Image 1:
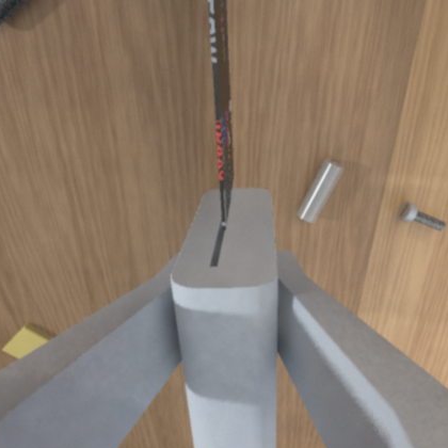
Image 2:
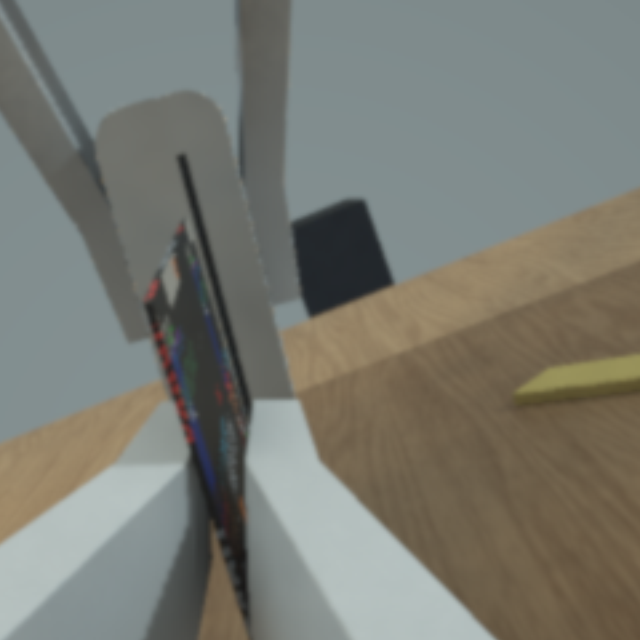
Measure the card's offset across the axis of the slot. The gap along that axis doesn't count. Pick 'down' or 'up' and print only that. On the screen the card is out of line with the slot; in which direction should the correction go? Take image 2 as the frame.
up

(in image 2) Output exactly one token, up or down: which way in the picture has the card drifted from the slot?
down

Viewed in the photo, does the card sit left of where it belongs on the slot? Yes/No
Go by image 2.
No

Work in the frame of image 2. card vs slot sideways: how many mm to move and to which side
1 mm, left

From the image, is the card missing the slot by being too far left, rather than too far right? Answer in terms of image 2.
No

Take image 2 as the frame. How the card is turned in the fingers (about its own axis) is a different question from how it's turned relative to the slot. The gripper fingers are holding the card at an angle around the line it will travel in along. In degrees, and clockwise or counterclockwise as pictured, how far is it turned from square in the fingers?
14 degrees, counterclockwise
